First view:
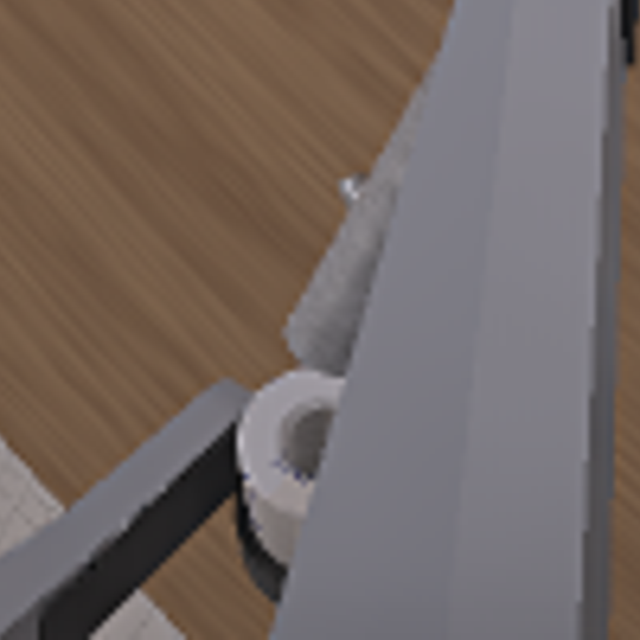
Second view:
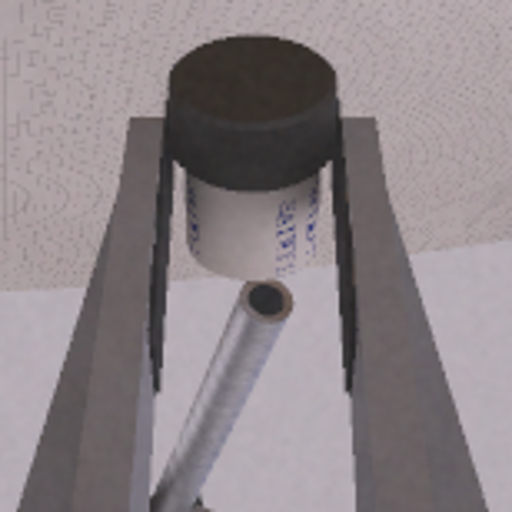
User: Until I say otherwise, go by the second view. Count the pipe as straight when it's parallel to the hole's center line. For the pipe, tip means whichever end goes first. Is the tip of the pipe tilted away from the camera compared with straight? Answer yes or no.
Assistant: no
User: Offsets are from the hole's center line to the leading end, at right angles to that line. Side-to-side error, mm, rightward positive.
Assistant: 1.7 mm
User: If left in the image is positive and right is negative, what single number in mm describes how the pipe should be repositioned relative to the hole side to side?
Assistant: +1.7 mm
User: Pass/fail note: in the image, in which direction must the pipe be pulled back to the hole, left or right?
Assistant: Left
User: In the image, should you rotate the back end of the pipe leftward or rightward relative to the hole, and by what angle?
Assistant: Rightward, 12°
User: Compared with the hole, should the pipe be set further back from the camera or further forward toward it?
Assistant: Further forward
